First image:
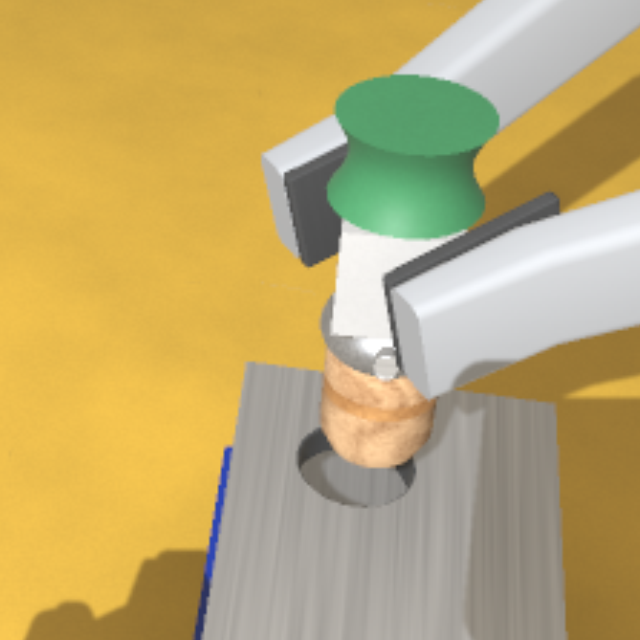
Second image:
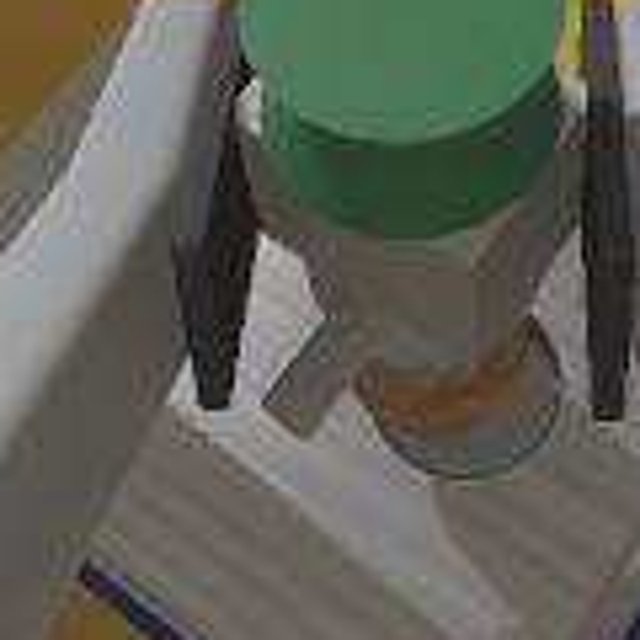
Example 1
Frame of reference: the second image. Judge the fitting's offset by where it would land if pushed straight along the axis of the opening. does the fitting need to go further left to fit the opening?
no
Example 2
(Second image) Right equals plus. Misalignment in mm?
-2.2 mm
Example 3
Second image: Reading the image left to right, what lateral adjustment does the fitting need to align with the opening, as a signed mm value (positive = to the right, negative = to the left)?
+2.2 mm
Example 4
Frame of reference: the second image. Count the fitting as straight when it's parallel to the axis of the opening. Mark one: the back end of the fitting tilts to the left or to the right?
right
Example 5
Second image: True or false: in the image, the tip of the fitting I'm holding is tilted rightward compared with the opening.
False
